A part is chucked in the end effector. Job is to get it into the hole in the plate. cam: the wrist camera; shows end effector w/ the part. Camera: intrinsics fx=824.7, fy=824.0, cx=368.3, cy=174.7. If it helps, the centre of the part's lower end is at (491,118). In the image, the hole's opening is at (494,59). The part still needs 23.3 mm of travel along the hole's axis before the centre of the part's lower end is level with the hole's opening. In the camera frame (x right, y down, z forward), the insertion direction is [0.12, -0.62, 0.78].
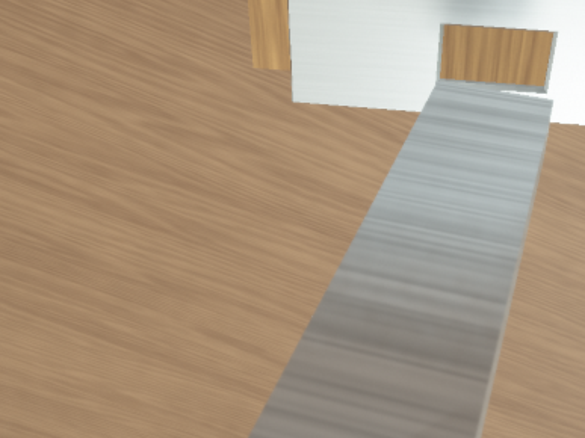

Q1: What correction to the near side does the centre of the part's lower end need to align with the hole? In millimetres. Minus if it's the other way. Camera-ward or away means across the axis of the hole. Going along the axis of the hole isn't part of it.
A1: 1
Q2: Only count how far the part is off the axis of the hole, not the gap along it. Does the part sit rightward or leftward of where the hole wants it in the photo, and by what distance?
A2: Leftward, 1 mm
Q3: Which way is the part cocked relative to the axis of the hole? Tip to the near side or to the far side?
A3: far side
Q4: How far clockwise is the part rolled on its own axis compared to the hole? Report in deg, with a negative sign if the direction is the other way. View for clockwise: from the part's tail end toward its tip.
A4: 0.0
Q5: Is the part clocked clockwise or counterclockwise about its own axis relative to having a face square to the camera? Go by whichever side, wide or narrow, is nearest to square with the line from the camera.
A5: counterclockwise
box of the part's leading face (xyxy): [438, 84, 547, 151]
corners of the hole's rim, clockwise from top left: (443,26), (553,34), (544,90), (439,82)
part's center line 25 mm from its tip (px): (469,178)
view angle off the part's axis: 27.9°
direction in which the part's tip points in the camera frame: [0.28, -0.50, 0.82]
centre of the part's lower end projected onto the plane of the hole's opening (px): (491,61)
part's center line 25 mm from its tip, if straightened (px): (491,194)
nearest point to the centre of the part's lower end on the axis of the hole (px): (495,116)
